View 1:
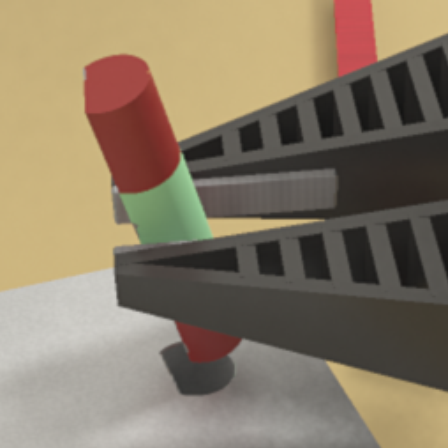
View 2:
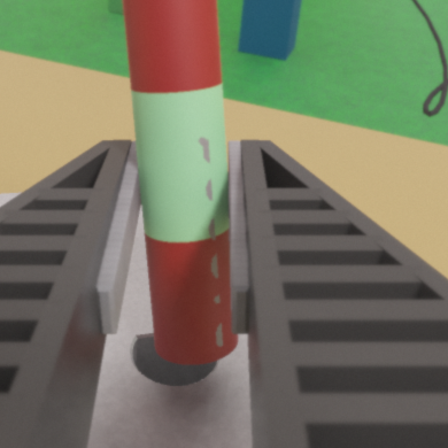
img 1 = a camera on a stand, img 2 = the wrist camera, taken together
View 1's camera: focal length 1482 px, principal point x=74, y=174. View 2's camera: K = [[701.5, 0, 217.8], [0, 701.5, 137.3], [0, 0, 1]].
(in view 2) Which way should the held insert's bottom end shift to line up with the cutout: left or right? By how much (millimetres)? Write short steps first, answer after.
Tip at x=196, y=342, cutout at x=175, y=350
Gap along the axis ≈ 4.9 mm
Pushed straight in, it lands at x=194, y=364
Its miss has a component of 20.1 px right
Scale that way ≈ 6.24 px/mm
Offset = 20.1 / 6.24 = 3.2 mm
Answer: left, 3.2 mm
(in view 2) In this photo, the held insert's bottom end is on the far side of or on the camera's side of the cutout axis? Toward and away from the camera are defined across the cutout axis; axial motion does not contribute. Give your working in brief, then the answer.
View 2: tip at x=196, y=342, cutout at x=175, y=350
View 1: tip at x=208, y=332, cutout at x=194, y=367
Let g be the gap along the axis, d the offset away from view 2's camera, and s the offset to the right in view 2
s ≈ 3.2 mm
In view 2 it looks 1.5 mm out along the axis: 0.71 g + 0.71 d - 0.01 s = 1.5
In view 1 it looks 2.6 mm across the axis (right is positive): -1.0 d - 0.02 s = 2.6
Solving: g = 4.8 mm, d = -2.7 mm
Answer: camera's side
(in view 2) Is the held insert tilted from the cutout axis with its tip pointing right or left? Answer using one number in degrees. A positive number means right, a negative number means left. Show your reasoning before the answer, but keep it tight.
Tip at x=196, y=342
50 mm back along its center line: x=171, y=17
If it were straight, that would be at x=226, y=37
The difference has a component of 58.6 px left
At about 7.67 px/mm, that's 58.6 / 7.67 = 7.6 mm
Its back end leans asin(7.6 / 50) = 9° that way, so its tip points right
Answer: 9
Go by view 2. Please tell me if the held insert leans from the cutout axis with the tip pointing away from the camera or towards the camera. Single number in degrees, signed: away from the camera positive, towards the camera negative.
-15
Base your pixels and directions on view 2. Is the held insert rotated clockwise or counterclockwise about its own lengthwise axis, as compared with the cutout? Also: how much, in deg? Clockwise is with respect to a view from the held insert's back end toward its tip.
clockwise, 15°
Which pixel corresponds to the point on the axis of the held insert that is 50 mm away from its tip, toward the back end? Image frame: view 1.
x=121, y=118
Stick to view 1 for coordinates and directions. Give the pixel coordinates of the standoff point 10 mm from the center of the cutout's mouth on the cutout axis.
x=192, y=321
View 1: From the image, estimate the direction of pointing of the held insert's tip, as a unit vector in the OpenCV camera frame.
[0.32, 0.71, 0.63]
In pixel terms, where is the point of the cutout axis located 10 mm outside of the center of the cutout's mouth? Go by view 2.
x=179, y=303
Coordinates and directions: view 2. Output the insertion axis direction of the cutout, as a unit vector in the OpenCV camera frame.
[-0.09, 0.88, 0.47]
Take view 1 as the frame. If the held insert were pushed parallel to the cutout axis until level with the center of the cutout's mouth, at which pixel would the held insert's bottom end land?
x=209, y=354
